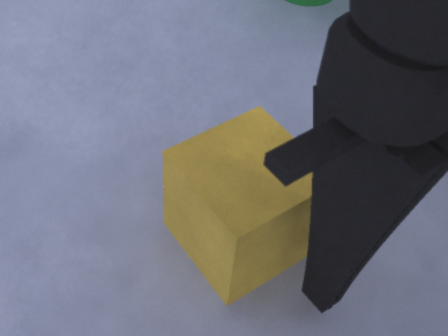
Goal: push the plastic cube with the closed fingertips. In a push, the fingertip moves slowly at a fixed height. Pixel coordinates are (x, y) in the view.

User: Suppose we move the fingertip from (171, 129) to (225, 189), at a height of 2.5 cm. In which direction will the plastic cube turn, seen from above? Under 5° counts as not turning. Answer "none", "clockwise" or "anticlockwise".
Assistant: none
